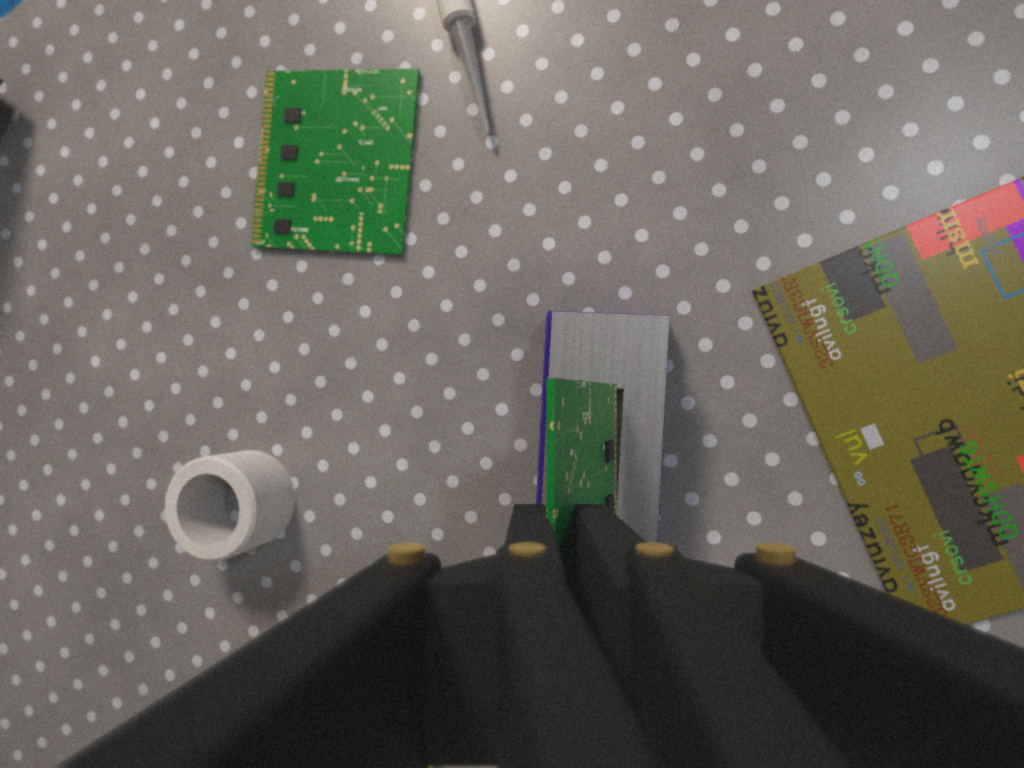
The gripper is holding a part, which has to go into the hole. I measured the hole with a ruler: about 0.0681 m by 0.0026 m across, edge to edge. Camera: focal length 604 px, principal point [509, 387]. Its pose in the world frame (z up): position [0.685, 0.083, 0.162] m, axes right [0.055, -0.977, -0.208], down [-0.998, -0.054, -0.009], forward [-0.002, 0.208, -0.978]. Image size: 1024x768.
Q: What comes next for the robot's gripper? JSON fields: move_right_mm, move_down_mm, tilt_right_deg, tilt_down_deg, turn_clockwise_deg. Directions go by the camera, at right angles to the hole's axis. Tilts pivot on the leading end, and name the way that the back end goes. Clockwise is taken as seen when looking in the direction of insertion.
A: {"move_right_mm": 0.0, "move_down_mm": 1.5, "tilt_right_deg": 13, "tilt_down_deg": 0, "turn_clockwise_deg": 3}
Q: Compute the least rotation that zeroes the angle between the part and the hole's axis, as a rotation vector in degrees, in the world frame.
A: [13, 0, 0]
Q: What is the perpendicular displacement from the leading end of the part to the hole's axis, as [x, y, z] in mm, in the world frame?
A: [-1.5, -0.1, 0.0]
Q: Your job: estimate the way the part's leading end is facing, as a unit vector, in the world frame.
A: [0.00, -0.14, -0.99]
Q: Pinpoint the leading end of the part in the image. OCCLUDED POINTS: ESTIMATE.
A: [613, 506]
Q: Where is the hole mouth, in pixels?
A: [612, 507]
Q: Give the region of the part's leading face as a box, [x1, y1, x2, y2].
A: [611, 388, 616, 624]
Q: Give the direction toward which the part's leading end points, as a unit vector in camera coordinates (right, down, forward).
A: [0.35, 0.01, 0.94]
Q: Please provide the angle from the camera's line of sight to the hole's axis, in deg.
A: 11
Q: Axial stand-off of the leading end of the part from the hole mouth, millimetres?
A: Unclear when looking along the axis: roughly 1 to 20 mm. A side view would help.
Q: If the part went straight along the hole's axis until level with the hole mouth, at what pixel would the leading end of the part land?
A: [612, 501]
